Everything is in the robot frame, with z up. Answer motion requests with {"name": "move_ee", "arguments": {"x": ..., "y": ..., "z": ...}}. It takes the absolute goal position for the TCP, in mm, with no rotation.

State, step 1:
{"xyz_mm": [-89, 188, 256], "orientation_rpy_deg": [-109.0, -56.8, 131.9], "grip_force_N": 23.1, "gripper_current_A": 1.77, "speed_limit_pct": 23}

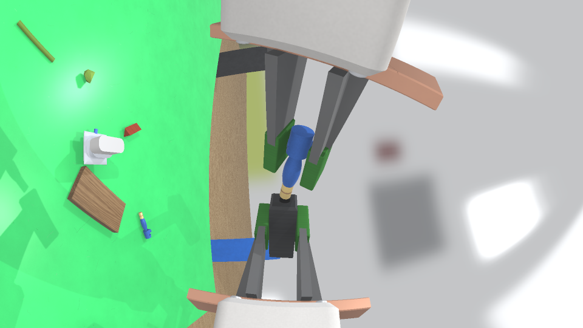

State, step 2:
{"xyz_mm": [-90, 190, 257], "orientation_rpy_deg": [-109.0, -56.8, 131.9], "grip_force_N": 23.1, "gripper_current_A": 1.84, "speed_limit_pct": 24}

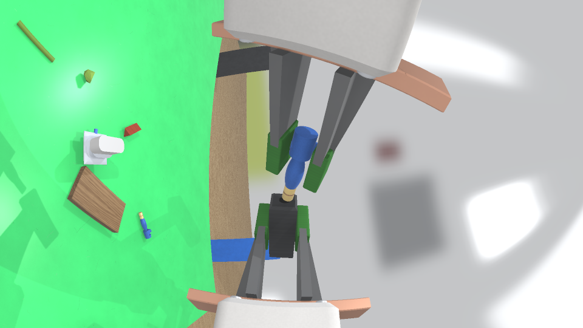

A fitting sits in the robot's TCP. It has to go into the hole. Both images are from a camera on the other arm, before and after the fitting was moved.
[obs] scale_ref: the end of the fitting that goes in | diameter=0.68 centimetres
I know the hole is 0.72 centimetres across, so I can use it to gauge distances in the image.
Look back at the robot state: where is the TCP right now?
[-90, 190, 257]
